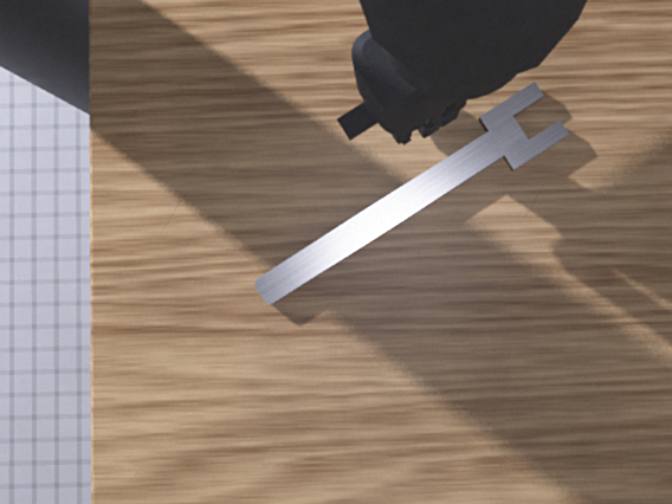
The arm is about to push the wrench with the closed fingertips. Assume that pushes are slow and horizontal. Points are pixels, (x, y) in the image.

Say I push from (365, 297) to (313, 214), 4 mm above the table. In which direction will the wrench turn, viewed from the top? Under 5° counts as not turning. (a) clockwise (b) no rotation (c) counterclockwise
a

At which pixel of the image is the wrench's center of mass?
(420, 192)

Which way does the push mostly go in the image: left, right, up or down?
up
